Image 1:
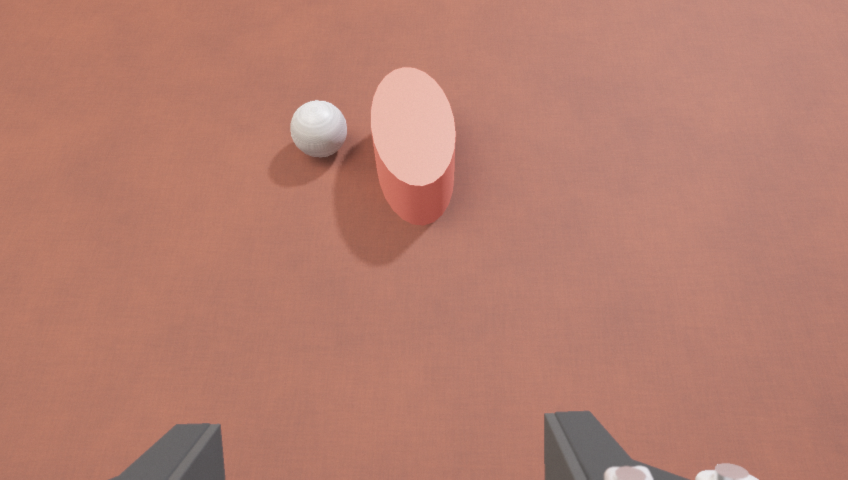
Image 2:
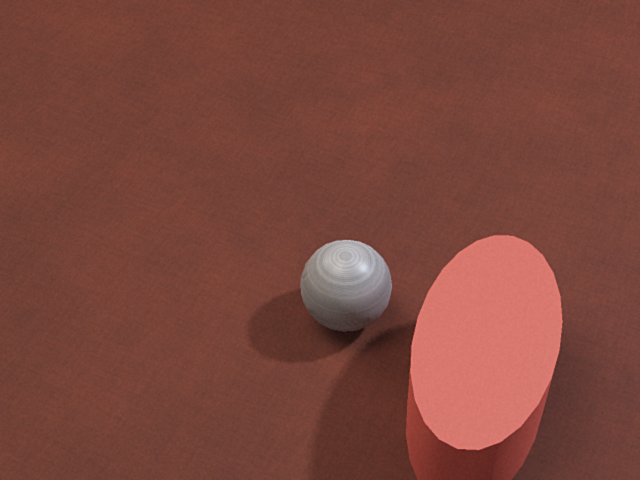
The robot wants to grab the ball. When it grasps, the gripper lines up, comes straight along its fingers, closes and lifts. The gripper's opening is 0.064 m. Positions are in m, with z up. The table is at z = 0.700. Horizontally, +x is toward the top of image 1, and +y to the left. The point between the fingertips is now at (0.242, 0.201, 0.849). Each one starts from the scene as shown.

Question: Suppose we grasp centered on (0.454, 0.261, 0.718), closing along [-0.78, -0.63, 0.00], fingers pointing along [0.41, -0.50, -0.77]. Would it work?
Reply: Yes

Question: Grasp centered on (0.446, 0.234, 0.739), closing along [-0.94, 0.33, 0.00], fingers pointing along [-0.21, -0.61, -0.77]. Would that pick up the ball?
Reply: No
